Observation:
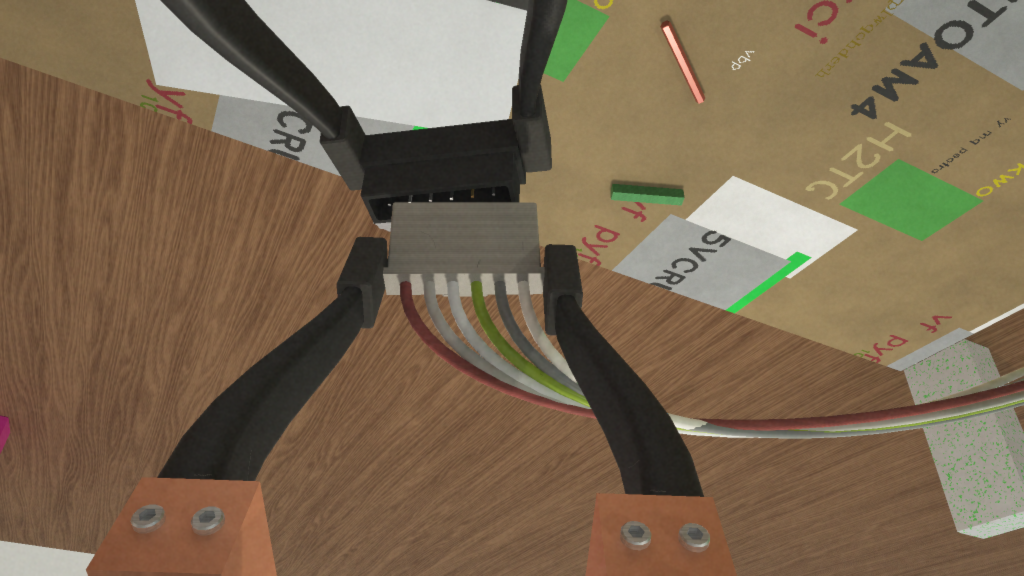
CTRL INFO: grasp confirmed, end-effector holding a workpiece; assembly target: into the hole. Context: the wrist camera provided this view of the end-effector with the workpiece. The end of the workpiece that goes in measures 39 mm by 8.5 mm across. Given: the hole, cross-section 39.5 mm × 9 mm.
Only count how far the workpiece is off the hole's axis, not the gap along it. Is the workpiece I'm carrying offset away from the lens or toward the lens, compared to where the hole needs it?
It's offset toward the lens.
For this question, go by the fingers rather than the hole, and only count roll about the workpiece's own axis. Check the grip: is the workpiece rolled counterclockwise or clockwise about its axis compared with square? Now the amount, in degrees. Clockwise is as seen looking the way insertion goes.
0.0 deg
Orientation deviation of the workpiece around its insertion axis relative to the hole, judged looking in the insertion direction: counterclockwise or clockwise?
clockwise
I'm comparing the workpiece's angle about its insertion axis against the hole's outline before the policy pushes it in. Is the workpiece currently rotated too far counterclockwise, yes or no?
No.
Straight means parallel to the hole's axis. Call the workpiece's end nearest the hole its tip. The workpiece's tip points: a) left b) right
a
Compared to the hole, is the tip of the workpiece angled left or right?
Left.
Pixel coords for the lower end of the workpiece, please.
(465, 212)
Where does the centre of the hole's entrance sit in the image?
(440, 203)
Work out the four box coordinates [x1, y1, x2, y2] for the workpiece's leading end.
[392, 201, 536, 222]
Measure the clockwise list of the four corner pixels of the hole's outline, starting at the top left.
(367, 199), (507, 185), (512, 207), (377, 220)
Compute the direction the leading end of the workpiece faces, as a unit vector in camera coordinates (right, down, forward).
[-0.03, -0.81, 0.59]
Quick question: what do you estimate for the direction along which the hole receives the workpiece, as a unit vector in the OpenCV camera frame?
[0.02, -0.81, 0.59]
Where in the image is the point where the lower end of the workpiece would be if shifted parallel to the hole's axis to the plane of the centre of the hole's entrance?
(466, 202)
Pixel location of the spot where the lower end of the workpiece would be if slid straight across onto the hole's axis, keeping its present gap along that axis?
(439, 213)
